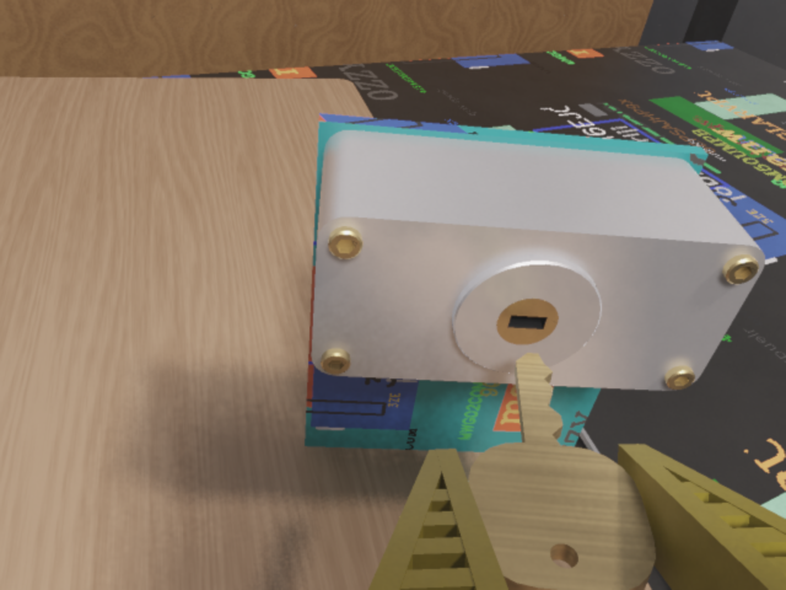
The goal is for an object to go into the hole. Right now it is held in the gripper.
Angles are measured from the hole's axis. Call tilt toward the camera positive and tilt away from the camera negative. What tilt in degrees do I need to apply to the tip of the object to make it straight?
+9°

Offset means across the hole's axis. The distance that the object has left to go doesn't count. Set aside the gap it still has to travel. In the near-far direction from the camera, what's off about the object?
It's too far from the camera.
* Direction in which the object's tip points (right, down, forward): [0.09, -0.54, 0.84]
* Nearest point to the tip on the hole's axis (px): (535, 349)
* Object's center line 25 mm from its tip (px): (545, 448)
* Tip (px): (531, 358)
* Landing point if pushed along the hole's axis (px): (523, 331)
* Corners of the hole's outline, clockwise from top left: (511, 315), (547, 317), (543, 329), (507, 327)
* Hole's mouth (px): (527, 322)

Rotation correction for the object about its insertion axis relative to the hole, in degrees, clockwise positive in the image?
+5

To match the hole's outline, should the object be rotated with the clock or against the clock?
with
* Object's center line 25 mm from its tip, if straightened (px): (562, 459)
